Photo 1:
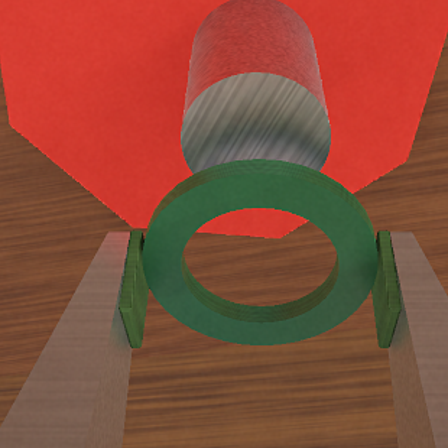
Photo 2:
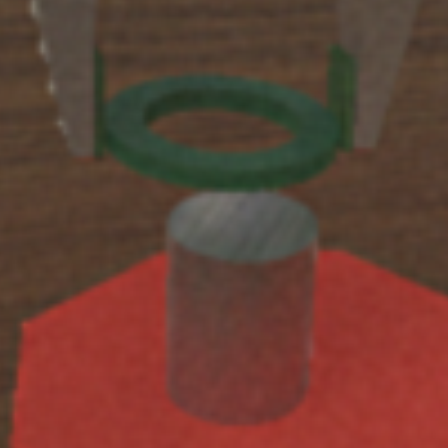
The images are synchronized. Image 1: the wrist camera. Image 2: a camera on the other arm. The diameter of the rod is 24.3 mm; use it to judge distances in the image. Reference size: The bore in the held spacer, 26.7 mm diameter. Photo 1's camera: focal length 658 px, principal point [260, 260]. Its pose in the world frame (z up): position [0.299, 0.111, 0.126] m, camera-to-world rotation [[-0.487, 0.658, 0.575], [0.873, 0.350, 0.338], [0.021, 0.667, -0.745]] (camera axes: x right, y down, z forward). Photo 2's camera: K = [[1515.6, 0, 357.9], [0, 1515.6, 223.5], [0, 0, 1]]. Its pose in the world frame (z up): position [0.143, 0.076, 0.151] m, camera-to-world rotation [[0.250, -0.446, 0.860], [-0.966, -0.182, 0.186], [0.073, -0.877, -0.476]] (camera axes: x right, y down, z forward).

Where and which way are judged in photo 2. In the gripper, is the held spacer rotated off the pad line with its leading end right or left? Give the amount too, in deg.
Hard to tell from this view: probably between 16 deg left and 27 deg right. I'd look again from closer, or from another side.
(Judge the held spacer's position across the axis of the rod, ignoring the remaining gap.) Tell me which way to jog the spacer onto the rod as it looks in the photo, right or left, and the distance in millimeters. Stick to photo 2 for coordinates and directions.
Right, 4 millimeters
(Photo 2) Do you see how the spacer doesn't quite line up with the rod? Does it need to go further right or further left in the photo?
It needs to go further right.
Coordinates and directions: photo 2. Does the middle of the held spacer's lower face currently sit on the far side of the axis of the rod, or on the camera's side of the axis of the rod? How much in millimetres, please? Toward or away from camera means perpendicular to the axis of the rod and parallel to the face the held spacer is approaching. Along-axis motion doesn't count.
18 mm to the far side
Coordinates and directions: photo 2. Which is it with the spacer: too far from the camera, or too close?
Too far from the camera, 18 mm.
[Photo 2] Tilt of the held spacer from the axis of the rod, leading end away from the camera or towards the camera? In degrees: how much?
1 deg towards
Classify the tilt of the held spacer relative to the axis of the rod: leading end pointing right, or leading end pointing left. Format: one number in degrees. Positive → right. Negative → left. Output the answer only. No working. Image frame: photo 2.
-2
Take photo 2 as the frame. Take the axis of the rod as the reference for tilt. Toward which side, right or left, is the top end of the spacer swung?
right
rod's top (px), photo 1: [256, 142]
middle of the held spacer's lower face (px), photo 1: [260, 253]
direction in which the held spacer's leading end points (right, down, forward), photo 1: [0.01, -0.68, 0.73]
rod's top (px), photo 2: [243, 224]
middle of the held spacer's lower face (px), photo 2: [220, 141]
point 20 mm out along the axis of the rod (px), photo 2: [248, 110]
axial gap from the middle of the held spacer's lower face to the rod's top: 6 mm
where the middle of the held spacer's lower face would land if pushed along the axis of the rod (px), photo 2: [219, 171]
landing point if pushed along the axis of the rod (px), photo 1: [259, 232]
